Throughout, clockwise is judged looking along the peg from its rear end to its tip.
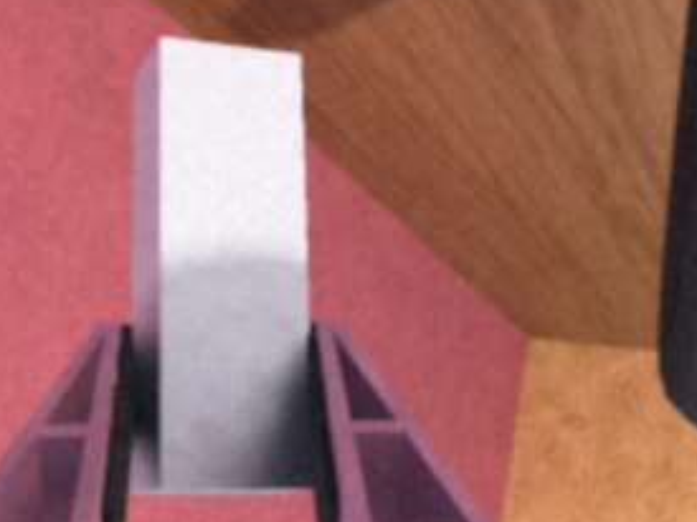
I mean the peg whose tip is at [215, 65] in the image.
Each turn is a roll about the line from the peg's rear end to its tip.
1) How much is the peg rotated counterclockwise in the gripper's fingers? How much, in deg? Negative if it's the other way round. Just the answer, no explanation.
-19
